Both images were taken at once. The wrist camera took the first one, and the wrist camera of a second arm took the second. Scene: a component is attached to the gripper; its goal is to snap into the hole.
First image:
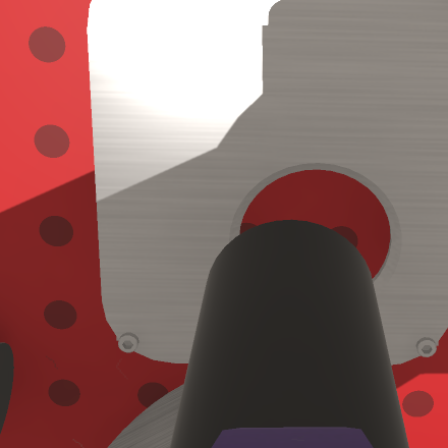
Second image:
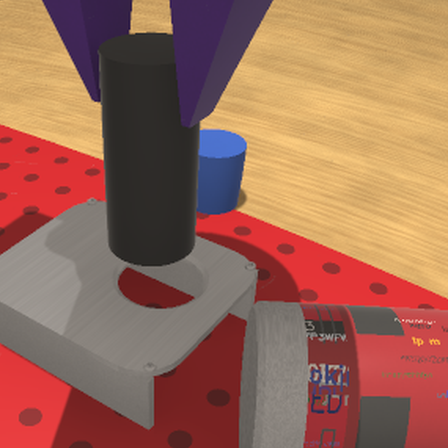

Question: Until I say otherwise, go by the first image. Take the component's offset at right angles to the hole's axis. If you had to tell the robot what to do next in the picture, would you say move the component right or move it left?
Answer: I'd say move it right.
